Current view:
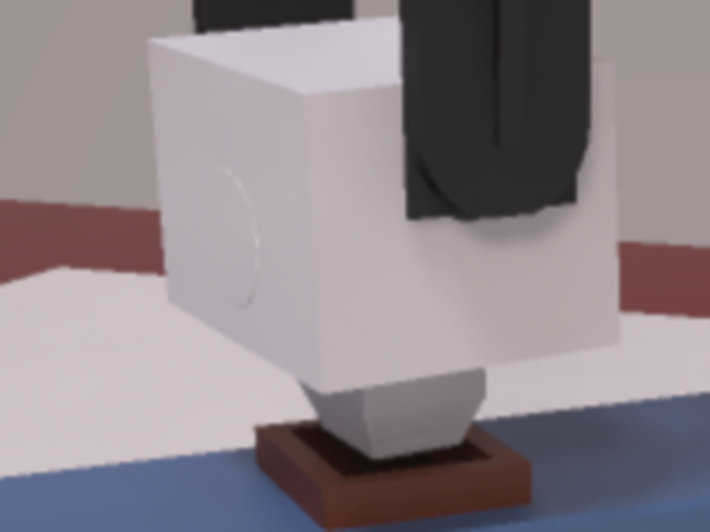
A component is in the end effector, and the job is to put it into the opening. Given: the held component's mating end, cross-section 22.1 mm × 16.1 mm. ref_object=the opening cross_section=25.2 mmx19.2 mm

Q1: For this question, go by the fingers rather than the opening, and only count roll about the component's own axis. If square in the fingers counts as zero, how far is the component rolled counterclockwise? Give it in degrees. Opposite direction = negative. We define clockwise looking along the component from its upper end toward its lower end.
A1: 0

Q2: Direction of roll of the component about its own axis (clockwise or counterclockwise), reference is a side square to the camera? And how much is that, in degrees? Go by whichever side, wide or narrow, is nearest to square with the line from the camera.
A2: 23° counterclockwise

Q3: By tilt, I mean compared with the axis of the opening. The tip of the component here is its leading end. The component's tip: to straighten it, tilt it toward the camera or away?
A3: Toward, by 2°.

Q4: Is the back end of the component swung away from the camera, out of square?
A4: No
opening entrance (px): (388, 443)
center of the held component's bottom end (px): (391, 435)
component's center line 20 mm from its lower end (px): (382, 279)
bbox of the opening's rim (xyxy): [287, 412, 494, 477]
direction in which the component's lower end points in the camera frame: [0.02, 0.96, 0.28]
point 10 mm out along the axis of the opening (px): (385, 366)
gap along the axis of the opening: 0.15 cm
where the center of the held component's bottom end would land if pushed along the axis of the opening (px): (391, 447)
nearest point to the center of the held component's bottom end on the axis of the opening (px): (388, 431)
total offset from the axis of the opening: 0.21 cm
